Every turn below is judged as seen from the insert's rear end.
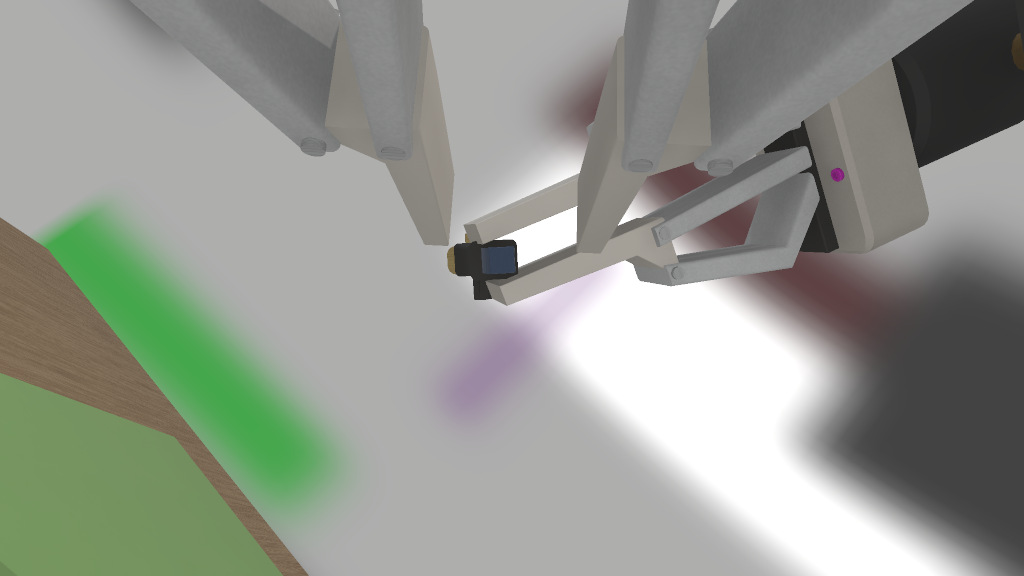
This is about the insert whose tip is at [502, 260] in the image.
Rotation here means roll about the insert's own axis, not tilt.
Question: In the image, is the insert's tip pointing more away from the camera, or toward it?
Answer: Toward

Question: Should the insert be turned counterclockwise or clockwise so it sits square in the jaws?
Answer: Clockwise
